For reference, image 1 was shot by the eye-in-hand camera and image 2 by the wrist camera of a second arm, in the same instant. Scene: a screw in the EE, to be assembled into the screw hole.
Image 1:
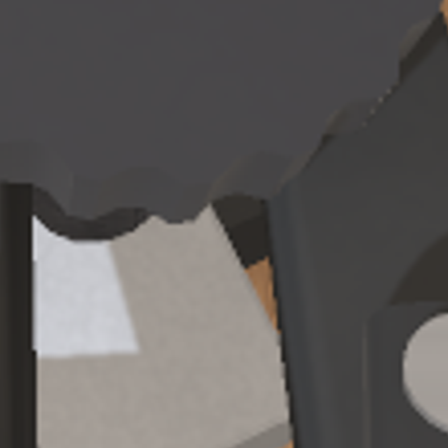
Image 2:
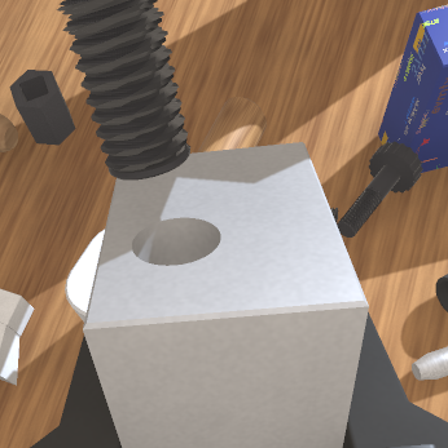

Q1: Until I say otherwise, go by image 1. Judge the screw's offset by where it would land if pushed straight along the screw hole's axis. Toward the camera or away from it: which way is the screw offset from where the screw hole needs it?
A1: Toward
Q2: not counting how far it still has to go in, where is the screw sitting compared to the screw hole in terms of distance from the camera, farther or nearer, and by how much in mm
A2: nearer, 5.3 mm
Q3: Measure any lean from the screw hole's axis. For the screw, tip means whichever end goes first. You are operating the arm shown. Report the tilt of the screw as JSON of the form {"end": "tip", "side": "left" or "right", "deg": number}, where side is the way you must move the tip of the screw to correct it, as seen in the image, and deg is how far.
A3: {"end": "tip", "side": "right", "deg": 6}
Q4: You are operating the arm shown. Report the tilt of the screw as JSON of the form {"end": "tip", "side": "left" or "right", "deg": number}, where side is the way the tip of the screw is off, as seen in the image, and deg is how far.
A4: {"end": "tip", "side": "left", "deg": 6}
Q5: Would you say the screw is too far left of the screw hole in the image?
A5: No
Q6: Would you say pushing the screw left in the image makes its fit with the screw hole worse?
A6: No
